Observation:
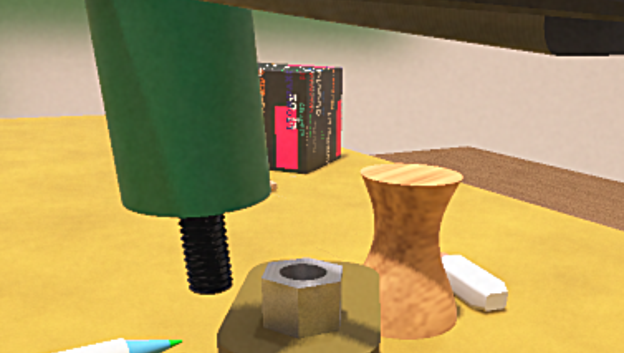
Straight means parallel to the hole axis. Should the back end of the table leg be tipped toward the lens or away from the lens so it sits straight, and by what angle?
Away from the lens, 2°

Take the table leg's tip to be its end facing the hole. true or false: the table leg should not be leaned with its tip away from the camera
true

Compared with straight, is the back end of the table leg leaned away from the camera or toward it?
Toward the camera

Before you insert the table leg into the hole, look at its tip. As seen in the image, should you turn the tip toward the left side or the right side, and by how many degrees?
The left side, 3 degrees

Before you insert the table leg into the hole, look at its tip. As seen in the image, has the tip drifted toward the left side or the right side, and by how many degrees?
The right side, 3 degrees

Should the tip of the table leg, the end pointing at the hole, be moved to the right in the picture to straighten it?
No

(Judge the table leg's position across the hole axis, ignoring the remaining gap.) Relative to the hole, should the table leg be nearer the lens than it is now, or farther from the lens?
Farther

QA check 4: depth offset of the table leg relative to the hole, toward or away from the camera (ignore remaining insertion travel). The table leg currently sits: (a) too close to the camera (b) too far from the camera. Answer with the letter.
a

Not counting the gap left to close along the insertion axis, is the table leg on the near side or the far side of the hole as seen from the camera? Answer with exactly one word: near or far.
near

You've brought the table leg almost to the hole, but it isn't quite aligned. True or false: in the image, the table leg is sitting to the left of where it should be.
True

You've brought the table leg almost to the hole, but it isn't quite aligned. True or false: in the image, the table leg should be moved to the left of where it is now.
False
